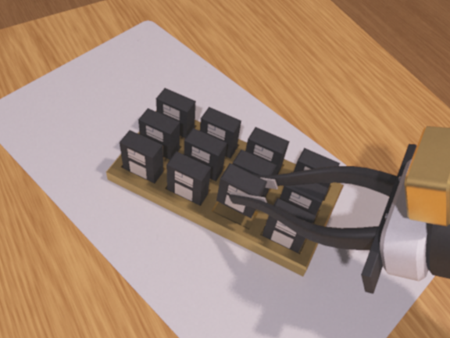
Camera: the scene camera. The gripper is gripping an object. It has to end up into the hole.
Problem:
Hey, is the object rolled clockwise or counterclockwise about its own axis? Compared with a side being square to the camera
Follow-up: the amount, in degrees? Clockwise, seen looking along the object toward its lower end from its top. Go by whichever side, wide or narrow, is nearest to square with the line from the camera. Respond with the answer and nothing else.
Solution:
Clockwise, 13°
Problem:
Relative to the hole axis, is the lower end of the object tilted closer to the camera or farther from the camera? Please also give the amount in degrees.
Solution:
Farther, 6°
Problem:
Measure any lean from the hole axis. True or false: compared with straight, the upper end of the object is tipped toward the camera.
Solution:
True
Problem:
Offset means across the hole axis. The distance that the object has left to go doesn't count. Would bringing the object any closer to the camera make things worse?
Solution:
No
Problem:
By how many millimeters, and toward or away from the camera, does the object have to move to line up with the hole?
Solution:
3.9 mm toward the camera.
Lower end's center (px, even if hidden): (237, 202)
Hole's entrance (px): (234, 211)
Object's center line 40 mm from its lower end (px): (243, 182)
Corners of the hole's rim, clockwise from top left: (221, 194), (258, 212), (249, 229), (211, 211)
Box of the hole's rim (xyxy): [211, 194, 258, 229]
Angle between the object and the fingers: 61°
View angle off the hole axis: 31°
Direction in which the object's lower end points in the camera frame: [-0.06, 0.47, 0.88]
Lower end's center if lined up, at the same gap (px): (235, 206)
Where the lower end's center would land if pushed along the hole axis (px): (236, 208)
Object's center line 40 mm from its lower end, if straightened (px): (242, 177)
